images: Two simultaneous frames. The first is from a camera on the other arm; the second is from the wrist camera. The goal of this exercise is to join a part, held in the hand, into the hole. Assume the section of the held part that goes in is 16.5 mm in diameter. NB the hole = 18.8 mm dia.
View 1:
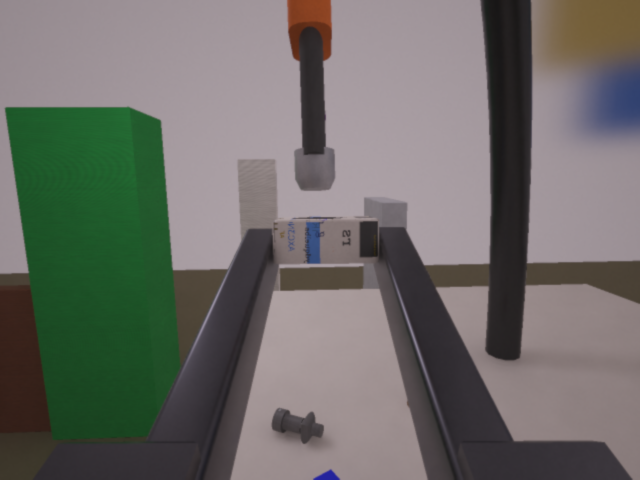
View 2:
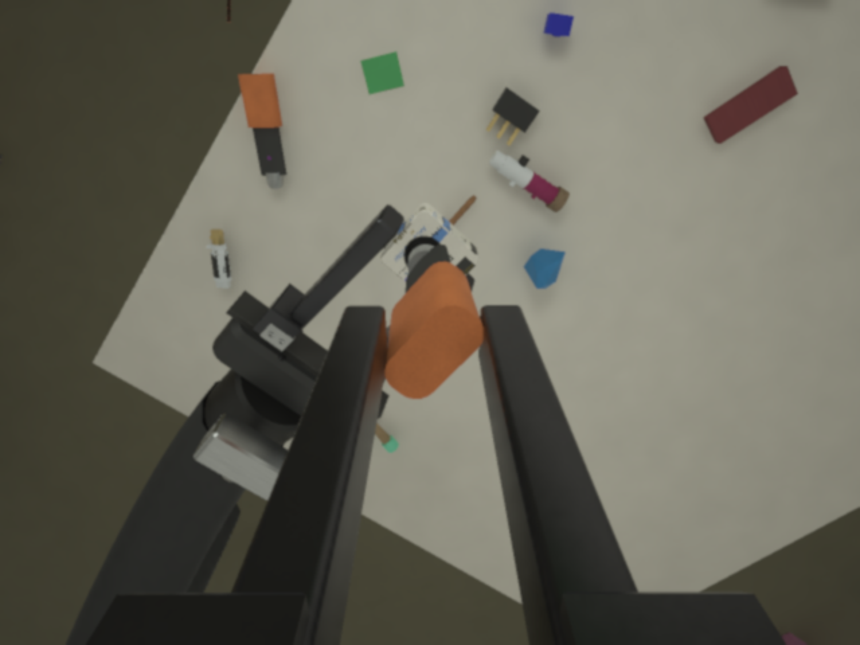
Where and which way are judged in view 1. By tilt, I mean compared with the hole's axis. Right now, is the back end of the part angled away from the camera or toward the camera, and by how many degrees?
Away from the camera, 4 degrees
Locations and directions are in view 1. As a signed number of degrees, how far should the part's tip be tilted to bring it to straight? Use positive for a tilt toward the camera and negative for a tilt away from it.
-4°
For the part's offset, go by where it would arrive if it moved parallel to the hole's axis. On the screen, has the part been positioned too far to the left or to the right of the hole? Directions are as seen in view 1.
It has been positioned too far to the left.
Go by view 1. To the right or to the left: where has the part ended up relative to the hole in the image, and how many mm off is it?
To the left, 1 mm
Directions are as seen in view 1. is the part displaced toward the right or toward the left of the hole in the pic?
toward the left
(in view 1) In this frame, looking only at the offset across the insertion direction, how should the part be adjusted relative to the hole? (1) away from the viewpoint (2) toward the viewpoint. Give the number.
2
